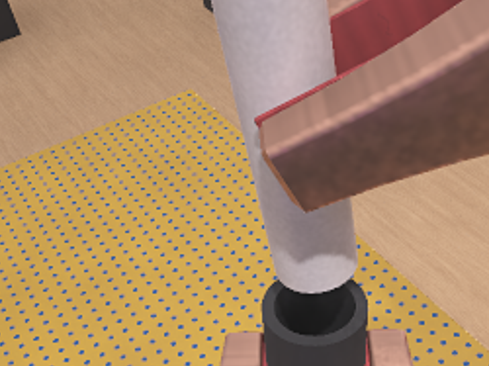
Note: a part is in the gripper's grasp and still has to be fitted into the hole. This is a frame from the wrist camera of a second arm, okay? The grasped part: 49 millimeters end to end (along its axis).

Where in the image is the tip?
[316, 262]
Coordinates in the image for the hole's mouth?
[314, 305]
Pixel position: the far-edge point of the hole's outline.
[314, 276]
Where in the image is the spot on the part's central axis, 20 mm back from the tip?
[293, 136]
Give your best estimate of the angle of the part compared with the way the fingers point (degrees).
71.4°
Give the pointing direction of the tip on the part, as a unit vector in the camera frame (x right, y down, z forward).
[0.14, 0.67, 0.73]
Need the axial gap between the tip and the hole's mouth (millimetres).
7.9 mm
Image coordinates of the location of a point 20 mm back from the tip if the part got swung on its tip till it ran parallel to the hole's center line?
[313, 133]
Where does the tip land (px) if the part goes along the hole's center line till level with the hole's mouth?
[317, 303]
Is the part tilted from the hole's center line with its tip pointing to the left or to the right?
right
